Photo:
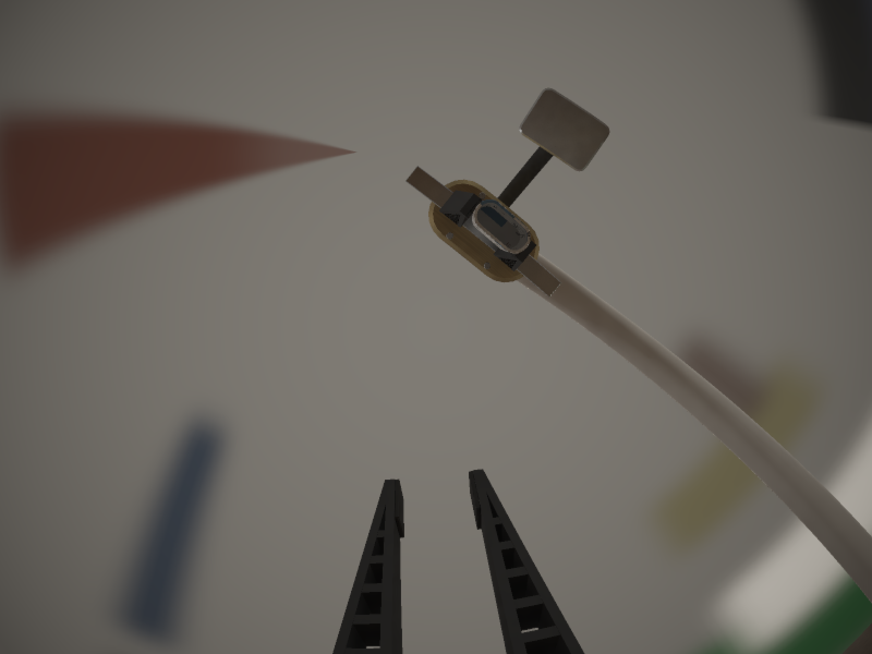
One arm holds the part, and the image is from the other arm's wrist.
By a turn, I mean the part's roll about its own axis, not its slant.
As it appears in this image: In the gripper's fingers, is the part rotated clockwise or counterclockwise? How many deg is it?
clockwise, 2°

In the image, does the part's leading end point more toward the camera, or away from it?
toward

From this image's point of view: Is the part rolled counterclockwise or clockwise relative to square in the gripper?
clockwise
